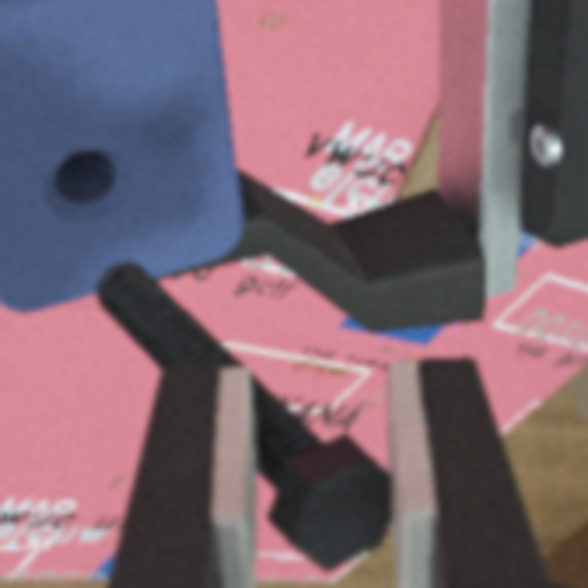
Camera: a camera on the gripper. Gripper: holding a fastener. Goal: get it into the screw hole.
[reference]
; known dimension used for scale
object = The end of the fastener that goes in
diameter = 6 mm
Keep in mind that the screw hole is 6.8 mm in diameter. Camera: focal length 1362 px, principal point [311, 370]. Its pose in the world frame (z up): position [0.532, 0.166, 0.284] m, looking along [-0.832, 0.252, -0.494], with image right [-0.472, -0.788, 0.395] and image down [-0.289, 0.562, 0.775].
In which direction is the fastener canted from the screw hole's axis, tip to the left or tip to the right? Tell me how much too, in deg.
11.7 deg left
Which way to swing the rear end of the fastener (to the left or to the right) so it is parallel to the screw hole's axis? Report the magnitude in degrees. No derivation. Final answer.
11.7 deg left
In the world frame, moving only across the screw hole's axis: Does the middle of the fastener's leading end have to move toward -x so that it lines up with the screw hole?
No
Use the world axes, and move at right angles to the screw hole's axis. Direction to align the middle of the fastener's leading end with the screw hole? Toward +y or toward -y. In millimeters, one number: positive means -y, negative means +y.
2.8
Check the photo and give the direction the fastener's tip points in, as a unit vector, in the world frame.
[-0.23, 0.33, -0.92]
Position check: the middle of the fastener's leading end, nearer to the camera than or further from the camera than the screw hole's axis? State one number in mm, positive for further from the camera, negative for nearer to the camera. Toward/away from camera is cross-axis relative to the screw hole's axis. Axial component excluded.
4.2
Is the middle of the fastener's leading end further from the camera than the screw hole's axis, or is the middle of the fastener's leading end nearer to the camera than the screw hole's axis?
Further
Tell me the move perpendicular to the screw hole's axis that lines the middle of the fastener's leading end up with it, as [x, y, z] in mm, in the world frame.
[3.3, -2.8, -1.0]
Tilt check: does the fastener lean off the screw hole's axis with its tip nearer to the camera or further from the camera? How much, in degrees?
6.7 deg further
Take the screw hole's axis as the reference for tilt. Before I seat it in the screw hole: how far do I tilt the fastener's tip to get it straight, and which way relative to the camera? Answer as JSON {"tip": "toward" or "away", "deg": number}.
{"tip": "toward", "deg": 6.7}
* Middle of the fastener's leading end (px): [121, 286]
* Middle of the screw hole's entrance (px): [88, 184]
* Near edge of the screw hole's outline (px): [77, 159]
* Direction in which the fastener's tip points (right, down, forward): [-0.51, -0.46, 0.73]
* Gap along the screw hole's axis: 12.3 mm
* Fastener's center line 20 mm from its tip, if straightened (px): [179, 415]
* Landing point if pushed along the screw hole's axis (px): [90, 219]
